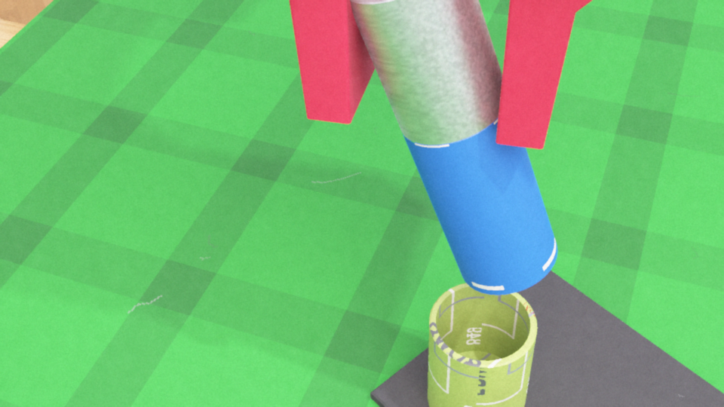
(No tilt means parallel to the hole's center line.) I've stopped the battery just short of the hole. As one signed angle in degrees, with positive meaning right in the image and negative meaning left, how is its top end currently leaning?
-19°
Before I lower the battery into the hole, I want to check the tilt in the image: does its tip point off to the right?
Yes
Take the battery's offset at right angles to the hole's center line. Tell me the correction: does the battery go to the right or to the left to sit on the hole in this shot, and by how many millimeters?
To the left, 4.2 millimeters
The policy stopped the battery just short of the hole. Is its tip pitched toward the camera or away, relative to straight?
Its tip is pitched toward the camera.
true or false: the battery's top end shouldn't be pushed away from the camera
true
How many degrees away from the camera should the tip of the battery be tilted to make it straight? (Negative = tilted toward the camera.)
3°
